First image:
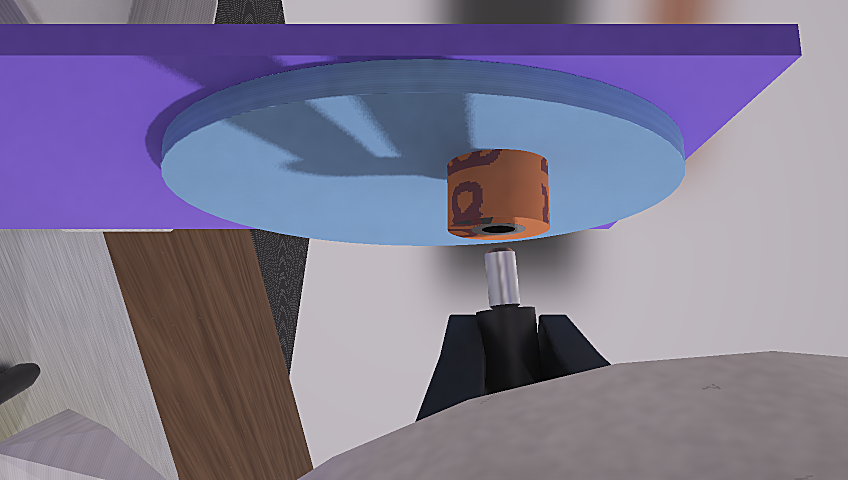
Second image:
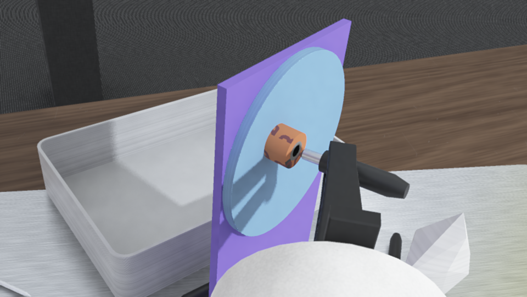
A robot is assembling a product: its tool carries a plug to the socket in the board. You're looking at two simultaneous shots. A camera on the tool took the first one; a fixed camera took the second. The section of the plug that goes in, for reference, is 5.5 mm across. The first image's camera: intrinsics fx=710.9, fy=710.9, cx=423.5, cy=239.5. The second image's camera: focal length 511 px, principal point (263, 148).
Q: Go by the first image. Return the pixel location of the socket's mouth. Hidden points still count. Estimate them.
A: (498, 229)

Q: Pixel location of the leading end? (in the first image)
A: (499, 249)

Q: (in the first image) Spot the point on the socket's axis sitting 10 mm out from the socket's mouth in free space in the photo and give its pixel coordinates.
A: (499, 284)

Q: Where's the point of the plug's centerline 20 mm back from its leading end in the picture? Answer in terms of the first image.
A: (510, 361)

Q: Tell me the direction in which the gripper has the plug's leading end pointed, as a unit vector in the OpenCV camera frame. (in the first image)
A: [-0.08, -0.98, 0.18]

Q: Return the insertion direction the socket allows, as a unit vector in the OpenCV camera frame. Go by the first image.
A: [0.00, -0.98, 0.21]

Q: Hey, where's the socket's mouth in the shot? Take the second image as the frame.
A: (296, 150)

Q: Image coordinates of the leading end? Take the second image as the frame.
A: (303, 153)

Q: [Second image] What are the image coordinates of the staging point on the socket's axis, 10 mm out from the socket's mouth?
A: (314, 159)

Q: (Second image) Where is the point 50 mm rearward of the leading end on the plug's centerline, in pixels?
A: (405, 190)

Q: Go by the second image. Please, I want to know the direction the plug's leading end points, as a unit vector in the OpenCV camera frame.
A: [-0.83, -0.31, 0.46]

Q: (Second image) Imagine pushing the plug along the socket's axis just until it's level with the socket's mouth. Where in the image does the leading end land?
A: (296, 150)

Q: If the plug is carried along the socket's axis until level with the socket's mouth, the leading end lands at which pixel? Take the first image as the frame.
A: (498, 230)

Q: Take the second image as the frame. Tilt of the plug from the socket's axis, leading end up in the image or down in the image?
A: down

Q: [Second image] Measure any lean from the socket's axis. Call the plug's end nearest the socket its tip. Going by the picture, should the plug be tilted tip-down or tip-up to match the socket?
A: tip-up

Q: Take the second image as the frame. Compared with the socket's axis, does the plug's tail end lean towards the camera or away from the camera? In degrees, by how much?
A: towards, 1°

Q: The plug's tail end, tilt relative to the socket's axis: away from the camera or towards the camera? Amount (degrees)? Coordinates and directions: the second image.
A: towards, 1°

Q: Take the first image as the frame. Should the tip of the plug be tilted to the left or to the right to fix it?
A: The tip should be tilted to the right.

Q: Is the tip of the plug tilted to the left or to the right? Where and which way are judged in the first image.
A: The tip is tilted to the left.
